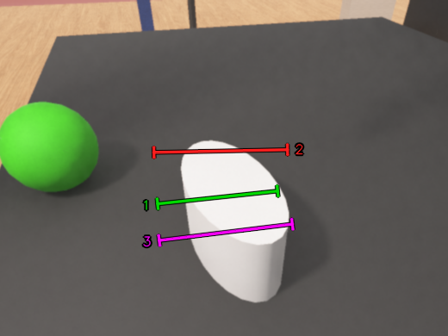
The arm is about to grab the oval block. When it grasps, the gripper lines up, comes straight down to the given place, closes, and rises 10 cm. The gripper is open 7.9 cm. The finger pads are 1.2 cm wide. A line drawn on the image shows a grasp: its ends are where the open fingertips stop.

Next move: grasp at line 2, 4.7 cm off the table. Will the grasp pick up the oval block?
No
